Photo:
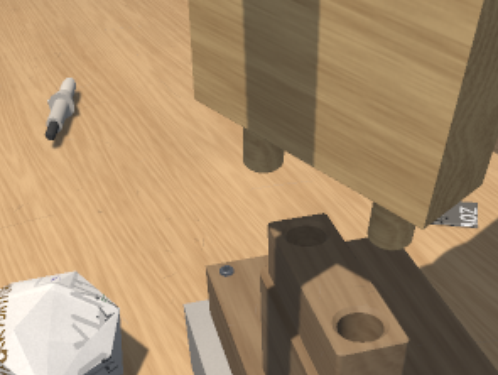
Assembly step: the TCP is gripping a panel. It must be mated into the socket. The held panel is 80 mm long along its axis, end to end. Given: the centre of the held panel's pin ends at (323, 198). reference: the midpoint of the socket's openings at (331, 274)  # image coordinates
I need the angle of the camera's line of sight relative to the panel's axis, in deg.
54 deg
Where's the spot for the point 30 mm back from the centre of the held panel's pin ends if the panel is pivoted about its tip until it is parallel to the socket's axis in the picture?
(331, 23)
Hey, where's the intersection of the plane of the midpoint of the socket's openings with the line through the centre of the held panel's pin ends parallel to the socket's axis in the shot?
(320, 258)
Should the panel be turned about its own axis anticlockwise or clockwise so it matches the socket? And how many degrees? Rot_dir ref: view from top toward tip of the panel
Clockwise, 30 deg
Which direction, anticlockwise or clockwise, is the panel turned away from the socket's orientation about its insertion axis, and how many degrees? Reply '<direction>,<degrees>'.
anticlockwise,30
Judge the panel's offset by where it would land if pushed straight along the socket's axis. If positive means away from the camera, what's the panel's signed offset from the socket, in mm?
+5.5 mm
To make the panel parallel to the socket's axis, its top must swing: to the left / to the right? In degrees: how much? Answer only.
Left, 3 deg
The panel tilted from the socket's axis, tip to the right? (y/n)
No
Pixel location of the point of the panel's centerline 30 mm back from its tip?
(341, 33)
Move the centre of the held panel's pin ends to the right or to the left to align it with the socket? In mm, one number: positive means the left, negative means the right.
-2.4
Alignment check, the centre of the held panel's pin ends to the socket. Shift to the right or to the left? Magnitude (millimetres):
Right, 2.4 mm
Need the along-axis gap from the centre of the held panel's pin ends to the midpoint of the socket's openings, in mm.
13.3 mm
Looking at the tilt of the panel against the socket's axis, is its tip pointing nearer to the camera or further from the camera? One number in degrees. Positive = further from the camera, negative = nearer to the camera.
7
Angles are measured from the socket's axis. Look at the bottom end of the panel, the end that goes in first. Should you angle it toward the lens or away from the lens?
toward
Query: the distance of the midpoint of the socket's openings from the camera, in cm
13.7 cm
